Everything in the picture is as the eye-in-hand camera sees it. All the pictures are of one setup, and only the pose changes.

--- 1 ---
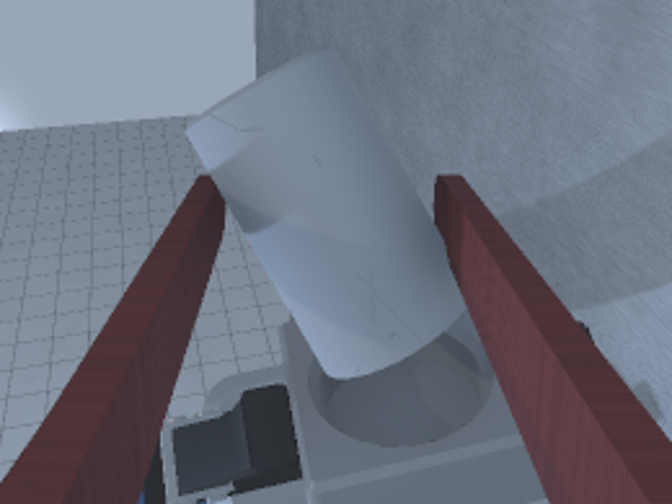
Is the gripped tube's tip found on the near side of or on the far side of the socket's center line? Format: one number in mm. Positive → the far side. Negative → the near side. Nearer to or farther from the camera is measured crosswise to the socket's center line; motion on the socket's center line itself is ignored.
-2.1

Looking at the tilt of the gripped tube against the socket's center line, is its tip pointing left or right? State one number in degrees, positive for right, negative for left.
23
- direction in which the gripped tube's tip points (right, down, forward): [0.50, 0.87, 0.04]

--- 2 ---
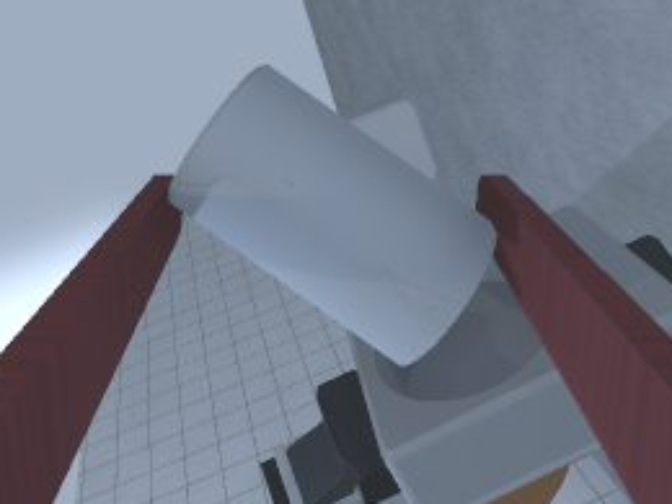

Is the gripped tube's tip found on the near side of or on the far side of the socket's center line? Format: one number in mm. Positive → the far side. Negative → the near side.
-2.2

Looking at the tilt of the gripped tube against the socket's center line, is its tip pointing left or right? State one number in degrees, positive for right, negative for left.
29
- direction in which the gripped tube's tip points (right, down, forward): [0.82, 0.58, -0.01]

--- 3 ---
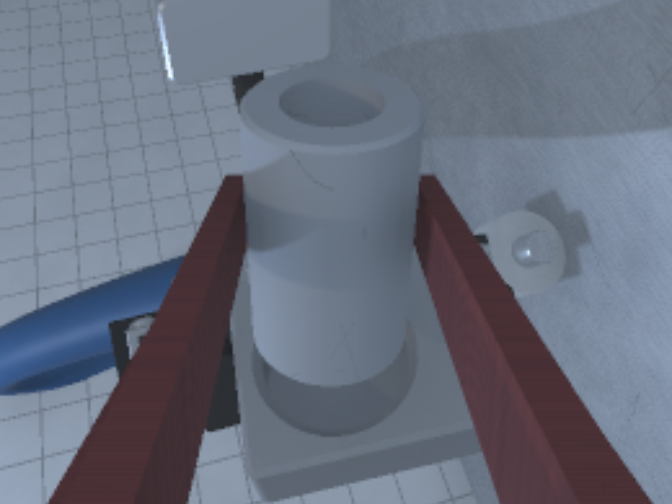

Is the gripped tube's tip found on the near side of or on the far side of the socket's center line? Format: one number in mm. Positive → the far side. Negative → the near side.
0.0

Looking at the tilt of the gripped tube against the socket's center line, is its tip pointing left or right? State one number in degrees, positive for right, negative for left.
-8
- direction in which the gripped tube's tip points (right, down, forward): [0.00, 0.86, 0.50]

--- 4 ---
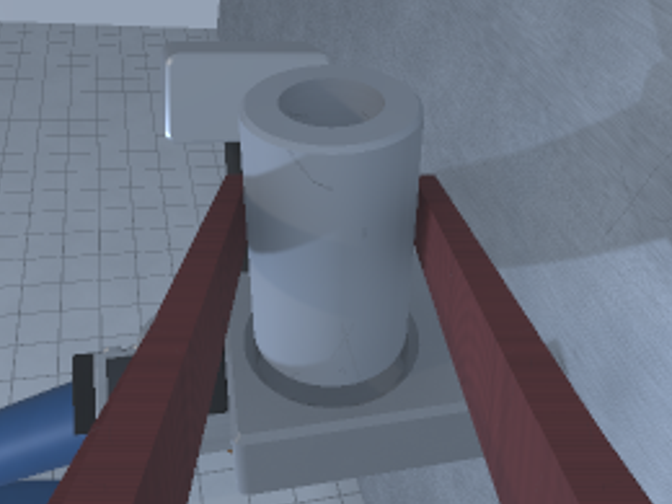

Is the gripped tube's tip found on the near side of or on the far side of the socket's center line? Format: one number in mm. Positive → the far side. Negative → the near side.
0.2

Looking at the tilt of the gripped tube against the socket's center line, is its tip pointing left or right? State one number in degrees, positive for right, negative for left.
0
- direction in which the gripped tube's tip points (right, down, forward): [0.01, 0.86, 0.50]
